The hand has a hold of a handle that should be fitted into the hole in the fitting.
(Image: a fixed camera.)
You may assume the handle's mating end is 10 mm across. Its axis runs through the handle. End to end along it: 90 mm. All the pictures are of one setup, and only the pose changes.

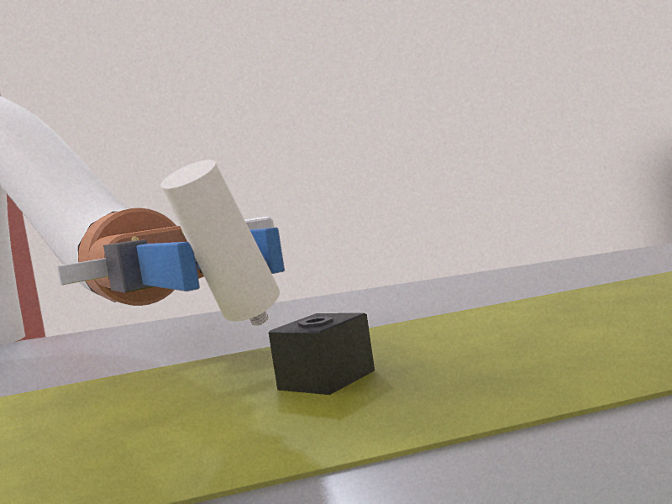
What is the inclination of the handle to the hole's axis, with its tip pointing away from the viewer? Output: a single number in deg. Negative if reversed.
22
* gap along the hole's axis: 7.7 mm

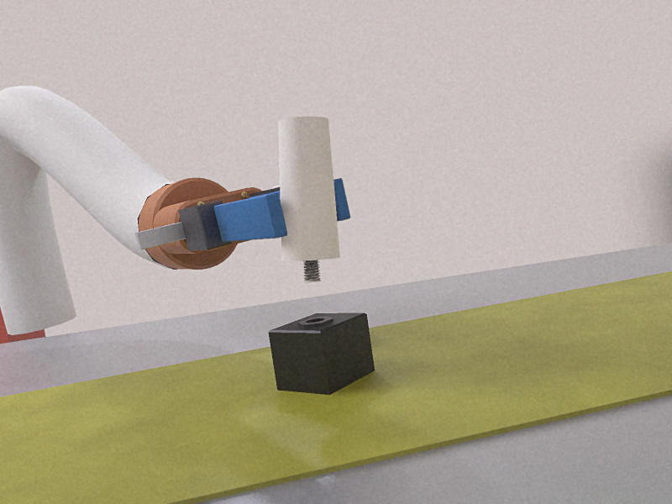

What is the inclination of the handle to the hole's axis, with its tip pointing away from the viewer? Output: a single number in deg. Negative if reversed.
-2
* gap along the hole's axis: 22.5 mm

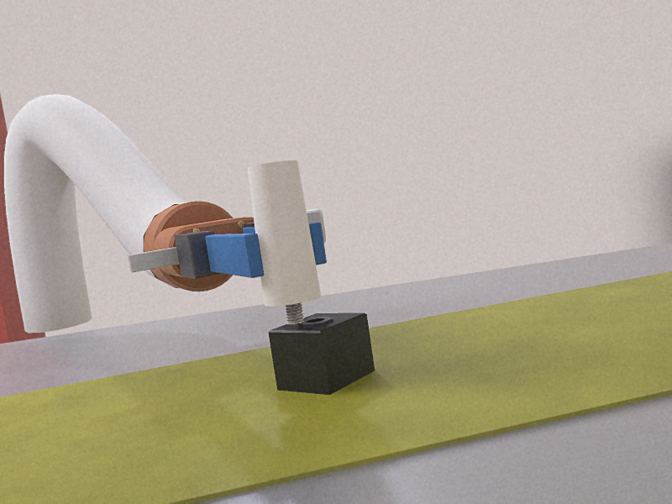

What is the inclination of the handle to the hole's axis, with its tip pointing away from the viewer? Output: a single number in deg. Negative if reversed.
-1
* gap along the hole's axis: 0.7 mm

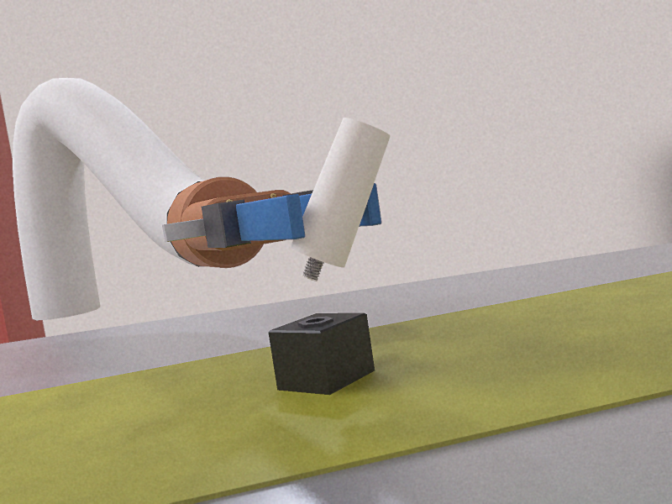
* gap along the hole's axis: 24.5 mm

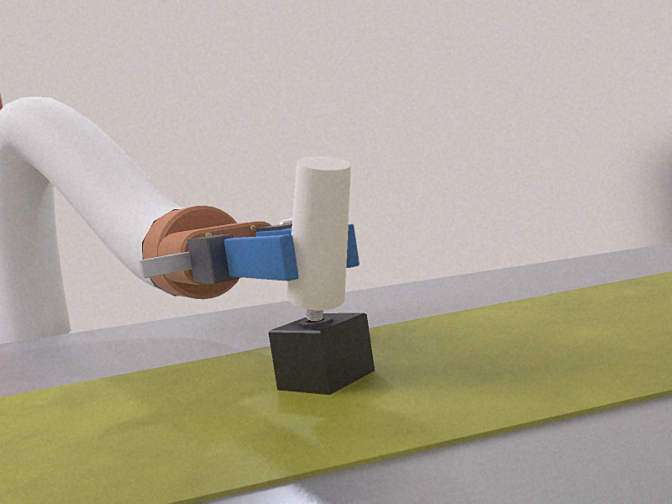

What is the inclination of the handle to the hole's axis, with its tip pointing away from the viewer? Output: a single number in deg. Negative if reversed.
18
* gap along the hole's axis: 1.8 mm

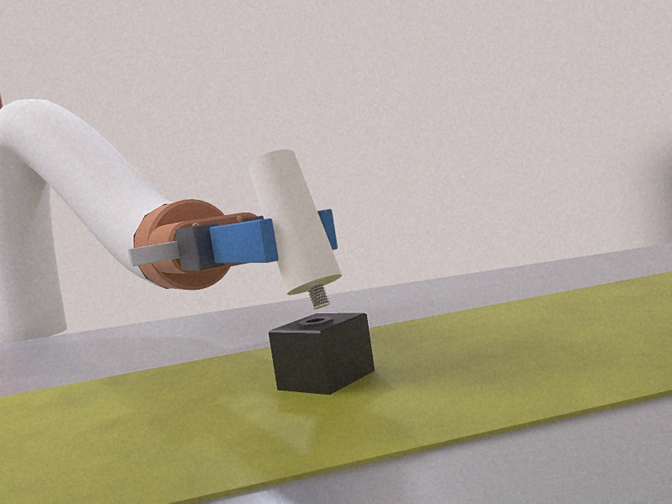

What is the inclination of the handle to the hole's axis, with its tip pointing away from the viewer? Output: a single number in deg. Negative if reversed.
-16
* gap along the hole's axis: 8.6 mm

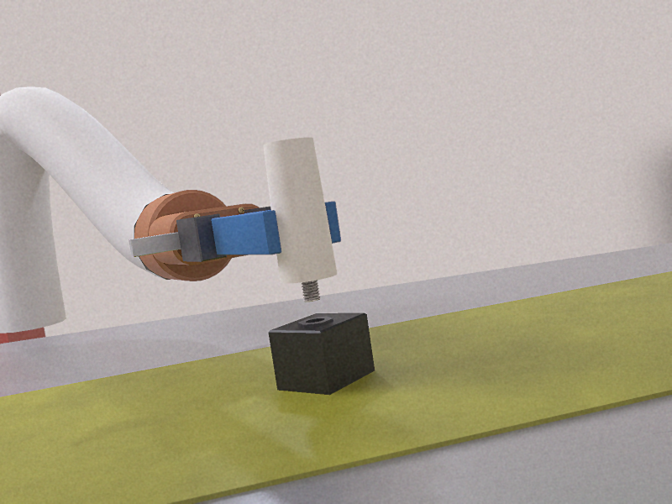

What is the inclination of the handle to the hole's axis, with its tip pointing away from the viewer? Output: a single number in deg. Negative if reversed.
0
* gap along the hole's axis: 11.7 mm
